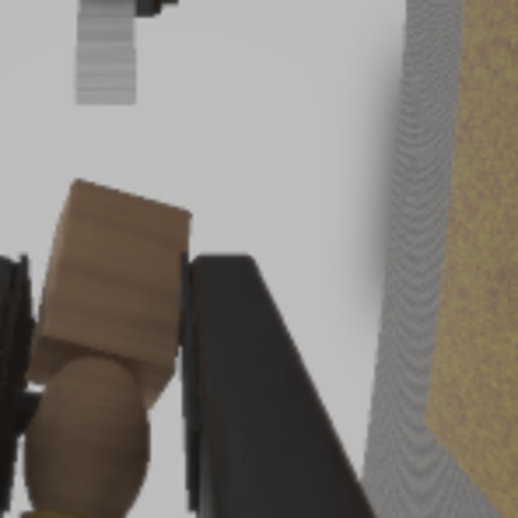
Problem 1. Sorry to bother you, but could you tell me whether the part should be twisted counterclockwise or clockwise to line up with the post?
Counterclockwise
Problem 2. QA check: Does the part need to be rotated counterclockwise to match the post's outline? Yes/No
Yes
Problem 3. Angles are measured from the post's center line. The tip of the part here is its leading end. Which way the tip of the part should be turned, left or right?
It should be turned to the left.
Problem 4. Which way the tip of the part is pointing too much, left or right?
It points too much to the right.
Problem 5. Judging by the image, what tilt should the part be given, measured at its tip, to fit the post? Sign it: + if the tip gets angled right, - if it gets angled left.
-7°
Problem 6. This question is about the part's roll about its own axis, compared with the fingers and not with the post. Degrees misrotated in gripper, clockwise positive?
+18°
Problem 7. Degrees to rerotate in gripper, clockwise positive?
-18°
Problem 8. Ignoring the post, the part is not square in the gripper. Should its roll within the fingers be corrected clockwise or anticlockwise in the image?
Anticlockwise
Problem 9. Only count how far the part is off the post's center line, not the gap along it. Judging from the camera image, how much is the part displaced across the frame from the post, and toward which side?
1.6 mm toward the right
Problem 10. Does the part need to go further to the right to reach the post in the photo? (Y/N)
N
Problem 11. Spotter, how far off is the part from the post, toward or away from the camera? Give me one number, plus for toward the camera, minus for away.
+0.7 mm
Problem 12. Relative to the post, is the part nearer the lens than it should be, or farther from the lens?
Nearer
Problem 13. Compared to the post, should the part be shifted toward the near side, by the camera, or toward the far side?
Toward the far side, 0.7 mm.
